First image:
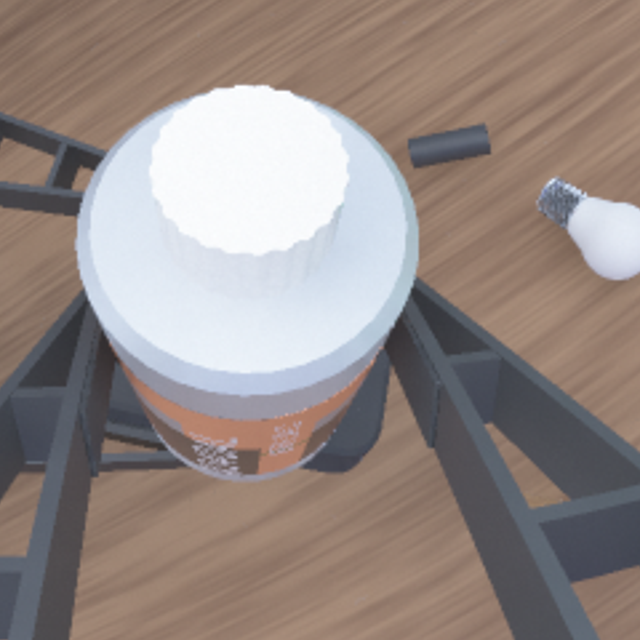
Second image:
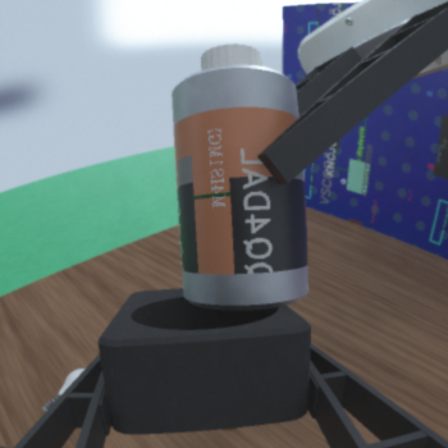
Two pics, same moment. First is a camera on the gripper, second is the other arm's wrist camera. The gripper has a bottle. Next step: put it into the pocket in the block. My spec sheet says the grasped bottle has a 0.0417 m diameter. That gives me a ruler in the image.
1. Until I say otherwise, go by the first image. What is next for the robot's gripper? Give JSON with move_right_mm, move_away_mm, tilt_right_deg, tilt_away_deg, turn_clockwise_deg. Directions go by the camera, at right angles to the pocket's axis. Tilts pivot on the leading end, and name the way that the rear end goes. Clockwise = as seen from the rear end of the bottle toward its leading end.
{"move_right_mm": -7.4, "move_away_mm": 17.6, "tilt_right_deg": 0, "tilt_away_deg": 0, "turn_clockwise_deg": 0}
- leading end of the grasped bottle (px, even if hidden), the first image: [244, 383]
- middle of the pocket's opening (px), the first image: [204, 306]
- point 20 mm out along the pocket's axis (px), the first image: [200, 268]
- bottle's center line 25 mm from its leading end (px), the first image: [245, 344]
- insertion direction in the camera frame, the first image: [0.01, 0.50, 0.87]
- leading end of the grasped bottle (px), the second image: [246, 297]
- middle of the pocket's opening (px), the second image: [204, 308]
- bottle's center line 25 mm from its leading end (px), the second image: [242, 222]
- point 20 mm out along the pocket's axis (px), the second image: [200, 242]
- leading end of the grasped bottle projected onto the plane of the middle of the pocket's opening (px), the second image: [246, 297]
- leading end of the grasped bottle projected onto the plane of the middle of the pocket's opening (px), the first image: [244, 383]
